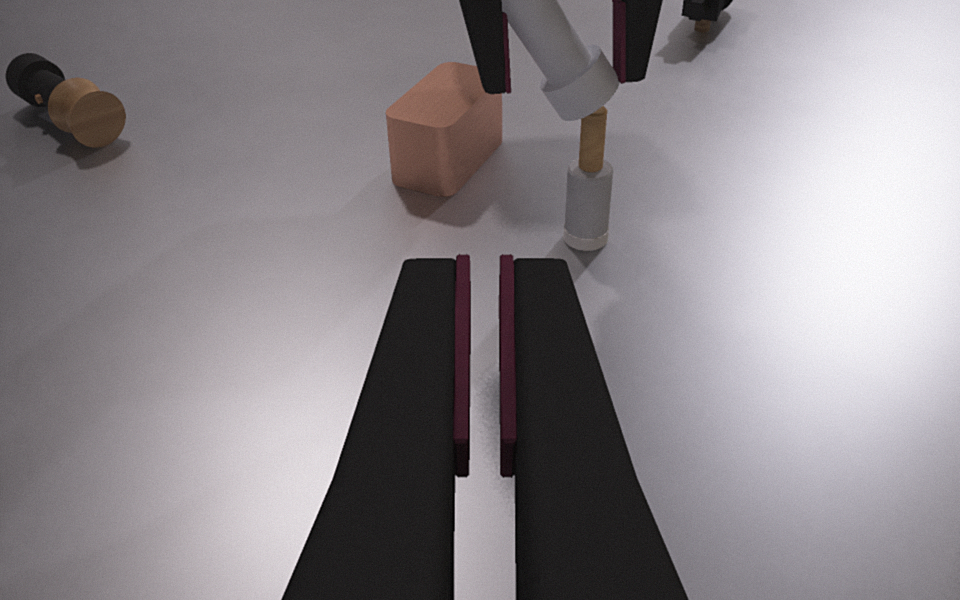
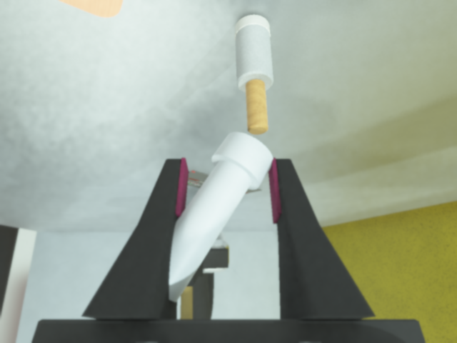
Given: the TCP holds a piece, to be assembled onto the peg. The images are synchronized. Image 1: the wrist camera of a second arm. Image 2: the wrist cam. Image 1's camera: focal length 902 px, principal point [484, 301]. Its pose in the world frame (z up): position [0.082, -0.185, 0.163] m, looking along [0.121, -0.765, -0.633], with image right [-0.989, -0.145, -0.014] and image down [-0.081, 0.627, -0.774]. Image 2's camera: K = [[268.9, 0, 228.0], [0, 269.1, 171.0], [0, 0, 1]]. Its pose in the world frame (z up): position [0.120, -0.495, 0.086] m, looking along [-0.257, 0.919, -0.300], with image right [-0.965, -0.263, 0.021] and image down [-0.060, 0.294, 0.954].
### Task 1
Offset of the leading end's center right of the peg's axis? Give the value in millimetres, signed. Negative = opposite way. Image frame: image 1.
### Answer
-1.6
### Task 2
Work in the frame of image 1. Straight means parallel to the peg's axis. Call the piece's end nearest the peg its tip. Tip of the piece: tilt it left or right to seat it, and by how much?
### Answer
Left by 34°
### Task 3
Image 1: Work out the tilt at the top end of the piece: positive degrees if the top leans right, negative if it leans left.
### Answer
-34°
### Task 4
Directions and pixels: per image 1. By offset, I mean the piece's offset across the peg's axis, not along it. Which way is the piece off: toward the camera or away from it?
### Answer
Toward the camera, 4.7 mm.
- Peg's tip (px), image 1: [594, 108]
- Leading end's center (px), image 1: [589, 98]
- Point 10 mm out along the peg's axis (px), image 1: [596, 75]
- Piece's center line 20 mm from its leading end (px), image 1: [550, 39]
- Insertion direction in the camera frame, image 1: [0.01, 0.77, 0.63]
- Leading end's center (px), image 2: [250, 150]
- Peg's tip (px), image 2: [257, 130]
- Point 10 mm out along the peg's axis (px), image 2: [259, 158]
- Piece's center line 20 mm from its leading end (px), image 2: [219, 195]
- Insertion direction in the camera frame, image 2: [-0.02, -0.95, 0.30]
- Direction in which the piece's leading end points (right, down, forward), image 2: [0.53, -0.78, 0.35]
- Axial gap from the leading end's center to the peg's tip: 5.4 mm
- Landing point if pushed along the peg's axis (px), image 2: [249, 136]
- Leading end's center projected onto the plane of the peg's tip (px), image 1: [588, 116]
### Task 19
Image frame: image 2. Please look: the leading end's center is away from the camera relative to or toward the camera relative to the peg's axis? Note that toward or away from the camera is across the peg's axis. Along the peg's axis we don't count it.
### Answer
Away
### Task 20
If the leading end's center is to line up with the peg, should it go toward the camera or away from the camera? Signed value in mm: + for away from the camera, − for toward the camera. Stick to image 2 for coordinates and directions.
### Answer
-3.9
